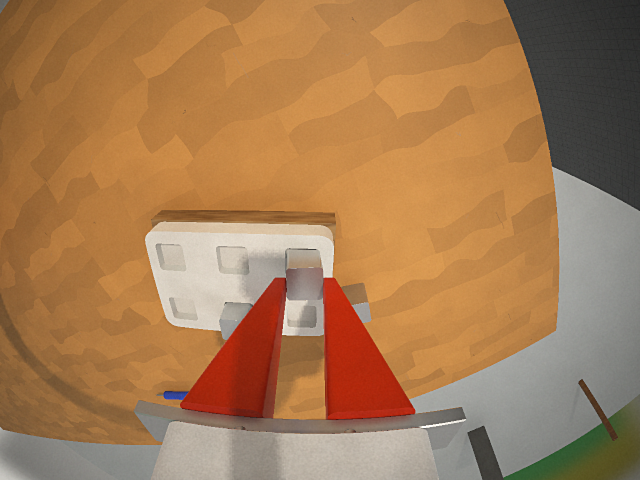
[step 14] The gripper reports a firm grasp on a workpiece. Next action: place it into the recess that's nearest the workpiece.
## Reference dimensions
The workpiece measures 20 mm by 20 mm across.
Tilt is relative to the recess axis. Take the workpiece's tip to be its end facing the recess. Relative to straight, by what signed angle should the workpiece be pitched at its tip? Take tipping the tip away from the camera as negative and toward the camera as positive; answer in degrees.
+7°
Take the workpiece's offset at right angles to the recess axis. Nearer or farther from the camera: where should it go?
farther
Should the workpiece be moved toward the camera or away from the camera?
away from the camera
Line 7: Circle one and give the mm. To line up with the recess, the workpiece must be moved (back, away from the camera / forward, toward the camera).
Back, away from the camera, 2 mm
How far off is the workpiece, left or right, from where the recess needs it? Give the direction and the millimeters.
1 mm right
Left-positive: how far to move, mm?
1 mm
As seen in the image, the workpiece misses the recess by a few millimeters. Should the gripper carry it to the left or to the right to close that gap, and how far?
To the left, 1 mm
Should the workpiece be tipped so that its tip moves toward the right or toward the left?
Its tip should move toward the right.
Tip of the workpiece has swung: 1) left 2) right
1
